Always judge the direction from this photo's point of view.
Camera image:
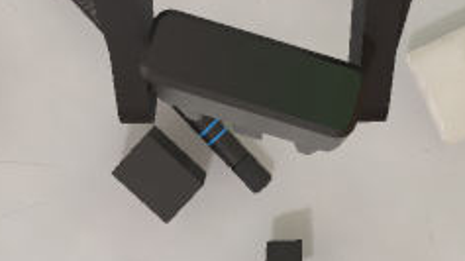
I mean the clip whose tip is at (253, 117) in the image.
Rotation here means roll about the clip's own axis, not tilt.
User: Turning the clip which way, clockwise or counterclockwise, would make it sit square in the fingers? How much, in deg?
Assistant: 18° counterclockwise
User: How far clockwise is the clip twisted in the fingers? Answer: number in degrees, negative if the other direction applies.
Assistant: 18
